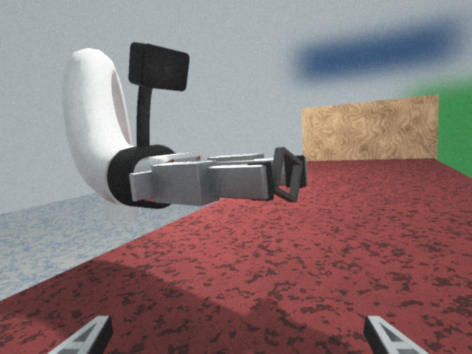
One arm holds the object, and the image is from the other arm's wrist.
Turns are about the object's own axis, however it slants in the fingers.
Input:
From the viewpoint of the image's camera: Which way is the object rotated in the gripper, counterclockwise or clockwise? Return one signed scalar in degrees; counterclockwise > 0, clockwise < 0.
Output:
-26.5

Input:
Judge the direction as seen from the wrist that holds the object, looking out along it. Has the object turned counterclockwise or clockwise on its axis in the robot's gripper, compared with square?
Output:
Counterclockwise
